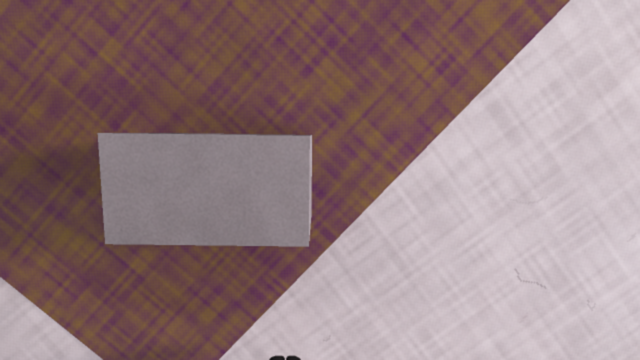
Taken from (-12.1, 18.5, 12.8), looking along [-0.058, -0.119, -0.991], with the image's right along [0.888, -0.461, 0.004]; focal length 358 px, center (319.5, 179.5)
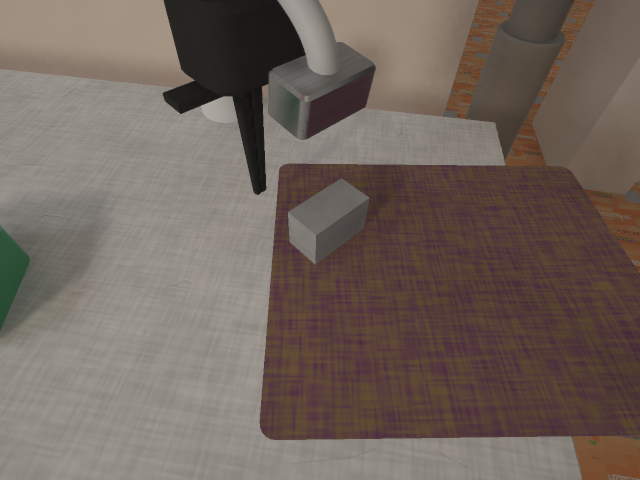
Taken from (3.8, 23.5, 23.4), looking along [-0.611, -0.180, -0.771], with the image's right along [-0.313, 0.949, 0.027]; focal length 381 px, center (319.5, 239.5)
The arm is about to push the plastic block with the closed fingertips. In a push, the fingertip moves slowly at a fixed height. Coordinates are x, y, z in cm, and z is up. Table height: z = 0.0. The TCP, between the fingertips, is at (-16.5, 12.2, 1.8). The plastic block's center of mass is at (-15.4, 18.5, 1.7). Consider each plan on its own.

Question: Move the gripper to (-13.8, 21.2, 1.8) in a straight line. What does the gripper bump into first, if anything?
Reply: The plastic block

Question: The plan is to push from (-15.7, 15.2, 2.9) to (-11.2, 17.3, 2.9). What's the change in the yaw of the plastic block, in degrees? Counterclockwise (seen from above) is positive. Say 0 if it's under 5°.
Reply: 27

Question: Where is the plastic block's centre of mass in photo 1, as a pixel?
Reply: (222, 182)

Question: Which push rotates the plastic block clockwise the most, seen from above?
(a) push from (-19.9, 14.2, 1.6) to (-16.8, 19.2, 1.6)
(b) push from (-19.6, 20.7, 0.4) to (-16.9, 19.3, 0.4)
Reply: (a)

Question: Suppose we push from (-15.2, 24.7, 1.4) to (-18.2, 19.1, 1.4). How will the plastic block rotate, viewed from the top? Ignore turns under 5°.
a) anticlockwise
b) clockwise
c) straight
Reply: a

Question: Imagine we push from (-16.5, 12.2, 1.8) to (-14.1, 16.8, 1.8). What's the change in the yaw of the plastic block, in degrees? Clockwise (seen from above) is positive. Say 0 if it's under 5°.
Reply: -15

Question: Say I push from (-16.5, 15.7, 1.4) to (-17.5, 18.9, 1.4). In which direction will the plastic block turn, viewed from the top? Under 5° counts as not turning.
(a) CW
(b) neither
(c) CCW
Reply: a

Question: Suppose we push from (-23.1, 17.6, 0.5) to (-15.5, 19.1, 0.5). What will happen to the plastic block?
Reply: It slides, and turns clockwise by about 30° (seen from above).

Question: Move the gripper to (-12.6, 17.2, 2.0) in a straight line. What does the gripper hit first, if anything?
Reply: The plastic block

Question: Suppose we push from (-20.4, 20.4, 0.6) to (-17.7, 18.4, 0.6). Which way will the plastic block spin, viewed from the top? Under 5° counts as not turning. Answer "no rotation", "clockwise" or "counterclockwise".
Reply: counterclockwise

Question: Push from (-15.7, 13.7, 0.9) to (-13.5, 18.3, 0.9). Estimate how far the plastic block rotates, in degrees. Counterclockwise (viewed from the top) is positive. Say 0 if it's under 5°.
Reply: 38

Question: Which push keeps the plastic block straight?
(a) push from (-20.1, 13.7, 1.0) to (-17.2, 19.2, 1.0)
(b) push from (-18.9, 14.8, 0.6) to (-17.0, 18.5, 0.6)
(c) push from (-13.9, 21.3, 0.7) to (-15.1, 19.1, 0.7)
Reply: (c)
